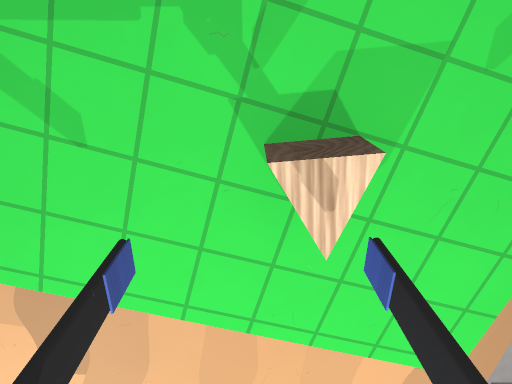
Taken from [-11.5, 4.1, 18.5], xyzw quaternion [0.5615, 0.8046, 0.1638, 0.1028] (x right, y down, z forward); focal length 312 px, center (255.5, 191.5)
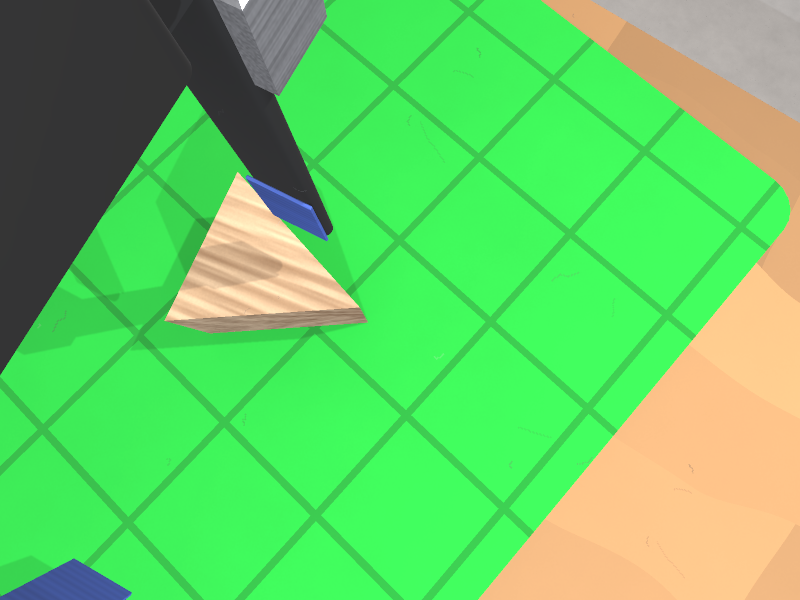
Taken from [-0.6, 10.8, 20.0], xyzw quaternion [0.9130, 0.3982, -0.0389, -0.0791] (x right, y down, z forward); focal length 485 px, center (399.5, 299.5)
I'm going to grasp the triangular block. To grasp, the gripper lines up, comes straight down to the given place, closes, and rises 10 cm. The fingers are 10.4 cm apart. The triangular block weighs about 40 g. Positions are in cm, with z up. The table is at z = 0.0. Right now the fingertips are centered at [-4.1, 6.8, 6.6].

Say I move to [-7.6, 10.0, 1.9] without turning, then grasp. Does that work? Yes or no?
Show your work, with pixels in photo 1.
Open fingertips: [232, 175] and [416, 175]
Their height above the table: 1.9 cm
Way in: clear.
The fingers overlap it by 2.0 cm from their tips.
Width at the pads: 4.8 cm
Once gripped, the pads press on it about 25° from head-on.
Weight: about 40 g
Center of mass: [318, 181], 0.4 cm horizontally from the middle of where it's gripped
The pads can hold that.
Answer: Yes
